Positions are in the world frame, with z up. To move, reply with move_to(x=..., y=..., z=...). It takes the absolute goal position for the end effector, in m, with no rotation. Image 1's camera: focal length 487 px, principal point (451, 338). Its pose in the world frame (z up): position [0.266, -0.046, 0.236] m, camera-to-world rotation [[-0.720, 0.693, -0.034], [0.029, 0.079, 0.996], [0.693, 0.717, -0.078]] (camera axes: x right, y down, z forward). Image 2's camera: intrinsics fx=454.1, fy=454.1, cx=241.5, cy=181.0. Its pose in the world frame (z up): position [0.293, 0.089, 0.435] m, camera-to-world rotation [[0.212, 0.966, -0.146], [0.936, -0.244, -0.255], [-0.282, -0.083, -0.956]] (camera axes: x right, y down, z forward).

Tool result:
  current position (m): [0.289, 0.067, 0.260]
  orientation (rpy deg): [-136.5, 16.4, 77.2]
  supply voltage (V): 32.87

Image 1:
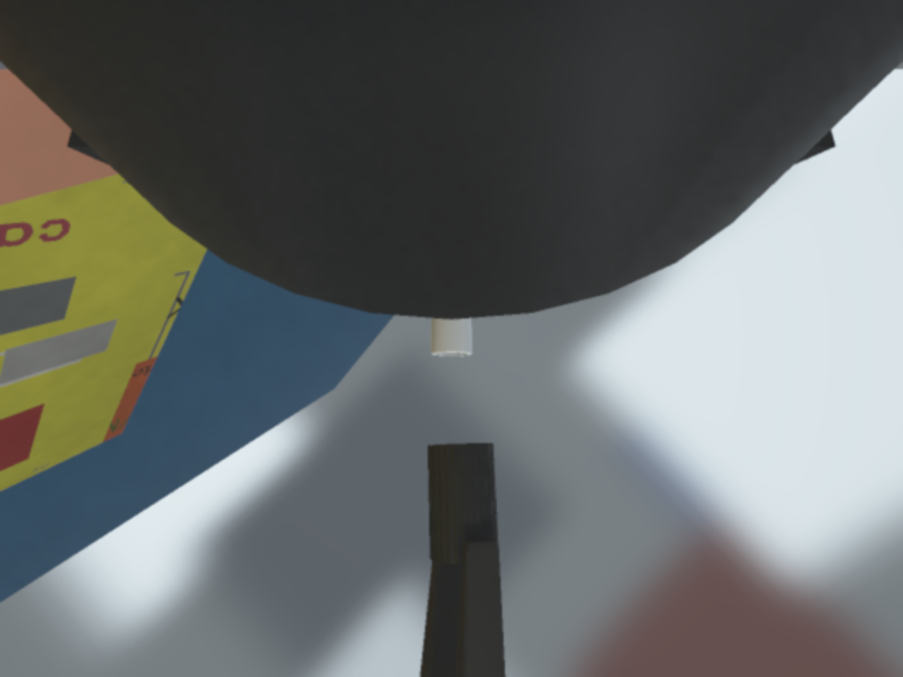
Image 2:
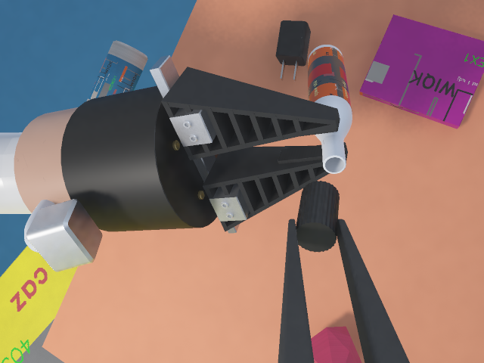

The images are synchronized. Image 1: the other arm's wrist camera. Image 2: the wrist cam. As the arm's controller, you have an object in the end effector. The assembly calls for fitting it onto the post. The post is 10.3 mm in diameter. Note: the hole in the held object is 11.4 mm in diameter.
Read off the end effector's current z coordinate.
0.260
